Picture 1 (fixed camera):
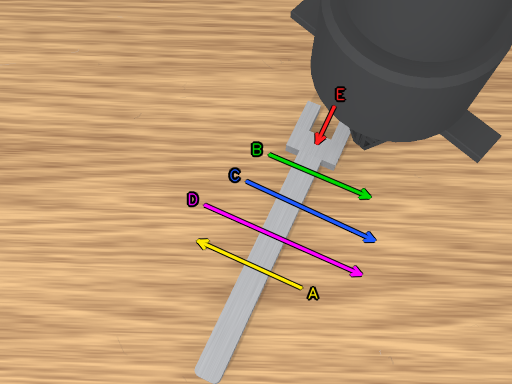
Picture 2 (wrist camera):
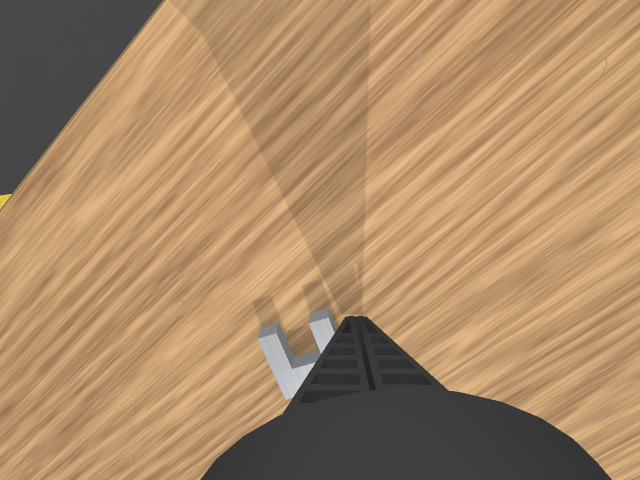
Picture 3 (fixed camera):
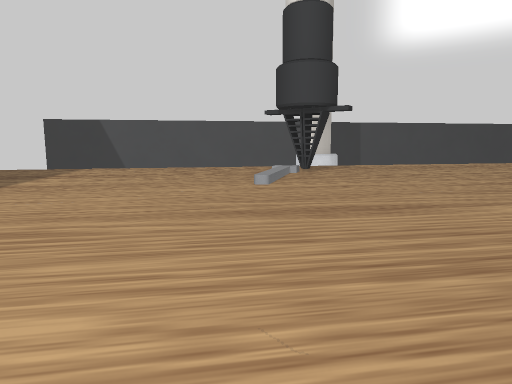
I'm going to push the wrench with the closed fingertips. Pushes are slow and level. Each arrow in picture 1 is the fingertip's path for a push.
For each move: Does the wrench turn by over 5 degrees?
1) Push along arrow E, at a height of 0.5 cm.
No
